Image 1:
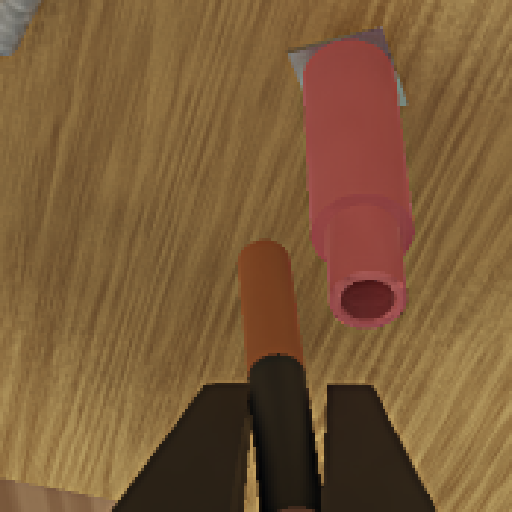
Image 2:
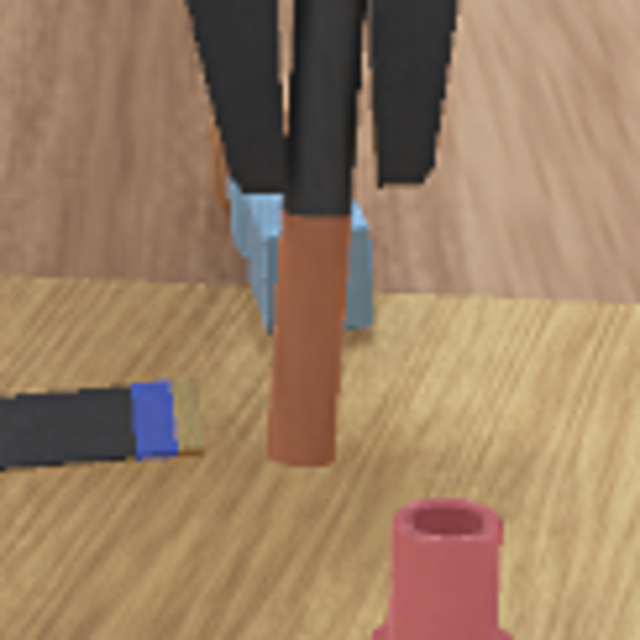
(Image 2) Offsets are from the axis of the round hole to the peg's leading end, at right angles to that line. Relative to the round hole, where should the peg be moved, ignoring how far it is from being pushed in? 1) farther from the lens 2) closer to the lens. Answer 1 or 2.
2

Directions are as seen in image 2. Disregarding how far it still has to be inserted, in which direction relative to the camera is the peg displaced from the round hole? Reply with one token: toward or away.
away

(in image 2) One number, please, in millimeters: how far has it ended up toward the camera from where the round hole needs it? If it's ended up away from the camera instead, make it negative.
-8.4 mm

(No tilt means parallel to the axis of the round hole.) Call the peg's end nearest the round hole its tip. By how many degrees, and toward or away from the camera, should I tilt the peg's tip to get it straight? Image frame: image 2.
10 degrees, away from the camera.

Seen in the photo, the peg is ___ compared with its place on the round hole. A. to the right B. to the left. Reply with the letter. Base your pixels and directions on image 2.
B

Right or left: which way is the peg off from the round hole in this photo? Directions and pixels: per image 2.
It's off to the left.

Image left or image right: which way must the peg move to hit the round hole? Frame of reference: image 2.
Image right

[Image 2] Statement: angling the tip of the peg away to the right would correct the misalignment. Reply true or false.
true
